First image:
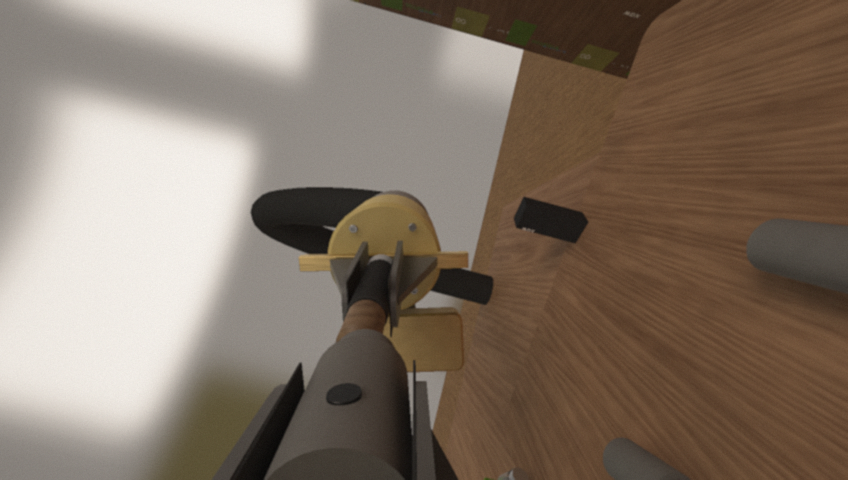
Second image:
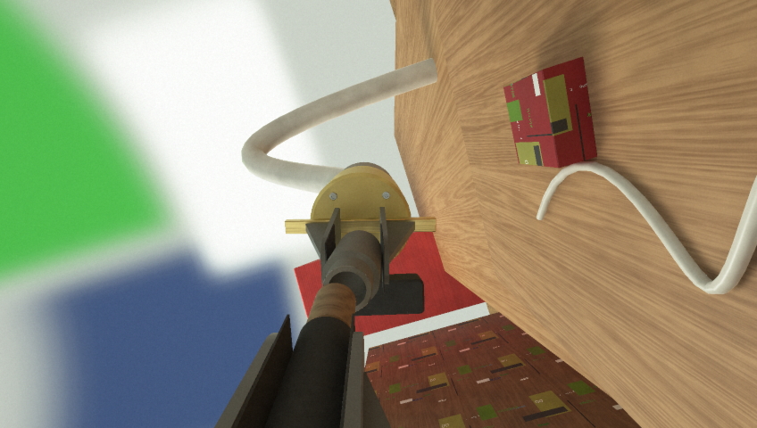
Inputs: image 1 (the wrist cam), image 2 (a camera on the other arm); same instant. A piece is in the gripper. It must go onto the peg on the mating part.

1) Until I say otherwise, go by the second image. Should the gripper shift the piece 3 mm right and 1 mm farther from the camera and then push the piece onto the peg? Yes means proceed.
No. That move goes the wrong way. Tilt the piece's tail end 4 deg left and 4 deg closer to the camera, pivoting on its leading end. Move the piece 3 mm left and 1 mm farther from the camera. Then slide it straight on.
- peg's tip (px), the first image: (357, 347)
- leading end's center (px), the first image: (365, 359)
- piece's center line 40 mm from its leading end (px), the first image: (344, 471)
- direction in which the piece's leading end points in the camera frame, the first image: [-0.05, -0.14, 0.99]
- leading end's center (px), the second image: (346, 289)
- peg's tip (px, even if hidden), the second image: (336, 299)
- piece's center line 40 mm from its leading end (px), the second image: (357, 257)
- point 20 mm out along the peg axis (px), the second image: (341, 274)
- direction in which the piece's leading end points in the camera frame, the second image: [-0.06, 0.16, -0.98]
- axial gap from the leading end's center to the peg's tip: 7 mm
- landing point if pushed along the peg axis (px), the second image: (345, 299)
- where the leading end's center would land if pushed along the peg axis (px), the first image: (368, 347)
